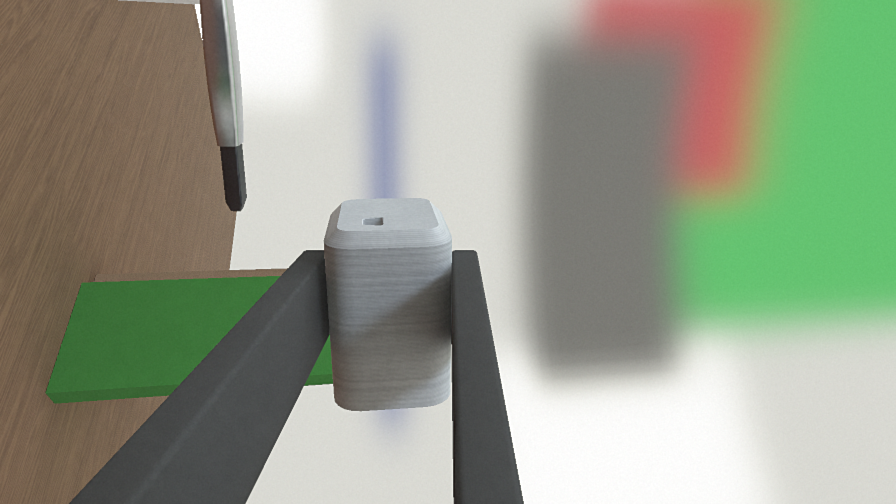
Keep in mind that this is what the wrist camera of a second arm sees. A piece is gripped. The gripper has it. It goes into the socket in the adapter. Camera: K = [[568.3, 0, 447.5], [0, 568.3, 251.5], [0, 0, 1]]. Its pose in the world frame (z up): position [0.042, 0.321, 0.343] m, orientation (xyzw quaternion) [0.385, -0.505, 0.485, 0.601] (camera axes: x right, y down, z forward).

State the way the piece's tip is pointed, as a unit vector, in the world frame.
[-1.00, -0.09, 0.01]
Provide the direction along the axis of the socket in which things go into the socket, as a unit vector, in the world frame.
[-1.00, -0.09, 0.03]
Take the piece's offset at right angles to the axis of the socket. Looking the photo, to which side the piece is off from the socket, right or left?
Left
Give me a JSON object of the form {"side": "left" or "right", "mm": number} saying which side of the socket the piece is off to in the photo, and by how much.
{"side": "left", "mm": 23.8}
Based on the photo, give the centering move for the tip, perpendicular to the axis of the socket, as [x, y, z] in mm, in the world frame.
[0.4, 3.5, 24.0]
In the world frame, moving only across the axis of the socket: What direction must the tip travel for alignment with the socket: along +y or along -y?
+y
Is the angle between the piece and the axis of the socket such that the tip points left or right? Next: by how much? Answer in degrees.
1.1° left
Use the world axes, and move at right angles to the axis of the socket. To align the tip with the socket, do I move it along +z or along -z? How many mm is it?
24.0 mm +z
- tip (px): (237, 209)
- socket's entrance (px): (372, 221)
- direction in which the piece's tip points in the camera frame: [-0.03, 0.95, 0.32]
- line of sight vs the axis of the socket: 74.2°
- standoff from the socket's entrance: 2.3 mm
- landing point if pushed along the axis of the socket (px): (238, 222)
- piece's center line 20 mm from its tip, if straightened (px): (223, 94)
